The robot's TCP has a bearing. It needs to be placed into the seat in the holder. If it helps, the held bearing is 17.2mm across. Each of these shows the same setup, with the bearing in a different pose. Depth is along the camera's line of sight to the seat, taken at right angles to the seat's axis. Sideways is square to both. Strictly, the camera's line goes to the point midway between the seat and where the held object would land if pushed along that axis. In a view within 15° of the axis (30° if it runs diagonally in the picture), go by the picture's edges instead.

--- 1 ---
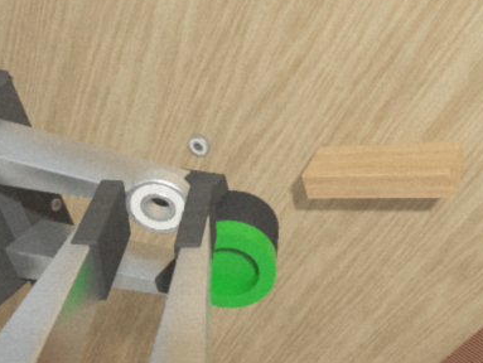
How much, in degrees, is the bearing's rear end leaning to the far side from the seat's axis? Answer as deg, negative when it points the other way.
+2
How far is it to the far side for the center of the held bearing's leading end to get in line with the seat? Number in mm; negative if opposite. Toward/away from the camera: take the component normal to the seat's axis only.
+21
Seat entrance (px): (228, 272)

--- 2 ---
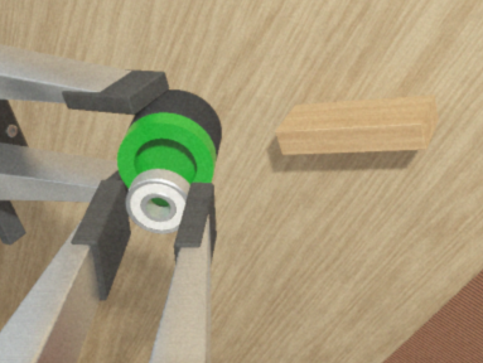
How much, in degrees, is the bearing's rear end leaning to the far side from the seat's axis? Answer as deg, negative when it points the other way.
0
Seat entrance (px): (165, 166)

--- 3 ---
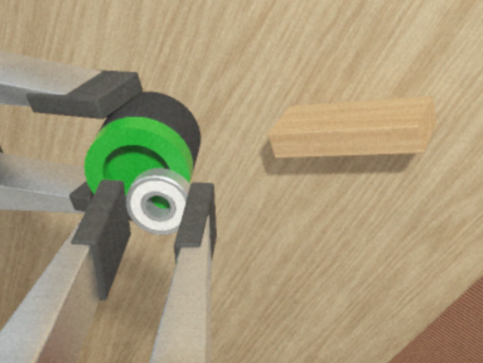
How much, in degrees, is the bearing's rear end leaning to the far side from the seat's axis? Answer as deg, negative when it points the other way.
-5
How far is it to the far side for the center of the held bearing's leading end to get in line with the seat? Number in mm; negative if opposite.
-3
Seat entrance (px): (137, 174)

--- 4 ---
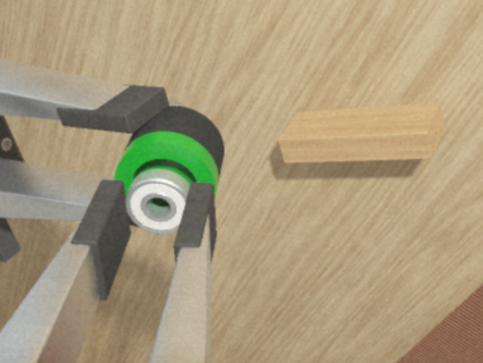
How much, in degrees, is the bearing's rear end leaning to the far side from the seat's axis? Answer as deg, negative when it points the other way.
0
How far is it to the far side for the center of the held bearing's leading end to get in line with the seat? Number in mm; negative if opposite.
0
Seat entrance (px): (165, 187)

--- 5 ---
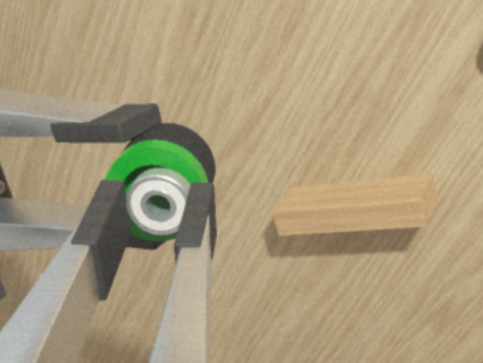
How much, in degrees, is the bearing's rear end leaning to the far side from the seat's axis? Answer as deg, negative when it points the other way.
+2
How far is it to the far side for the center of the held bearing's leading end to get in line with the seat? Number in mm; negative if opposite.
+2
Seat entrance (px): (154, 195)

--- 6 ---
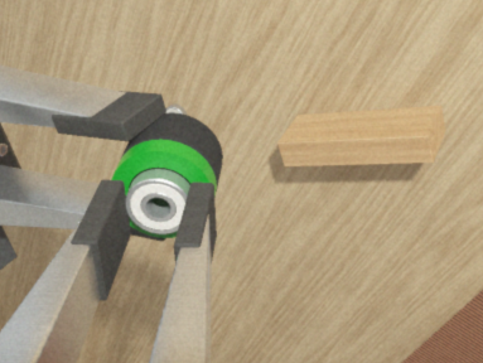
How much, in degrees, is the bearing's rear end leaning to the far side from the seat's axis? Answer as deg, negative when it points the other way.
0
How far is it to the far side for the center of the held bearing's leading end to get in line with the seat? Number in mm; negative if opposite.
0
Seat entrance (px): (162, 196)

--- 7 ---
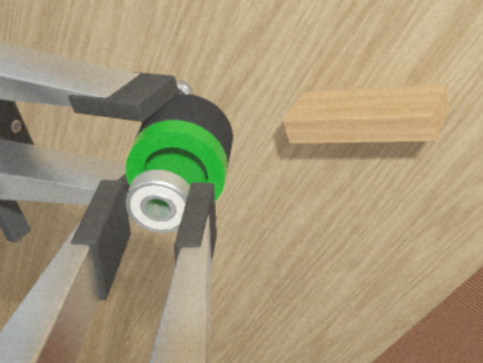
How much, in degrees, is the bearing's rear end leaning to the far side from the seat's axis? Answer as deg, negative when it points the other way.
+2
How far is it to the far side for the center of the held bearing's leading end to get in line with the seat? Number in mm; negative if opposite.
-1
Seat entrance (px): (175, 175)

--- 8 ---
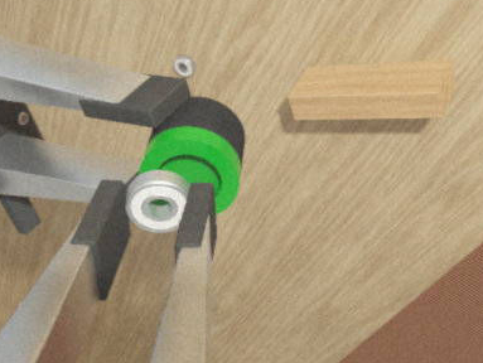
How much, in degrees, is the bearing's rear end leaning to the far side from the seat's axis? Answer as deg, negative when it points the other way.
-3
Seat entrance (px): (189, 181)
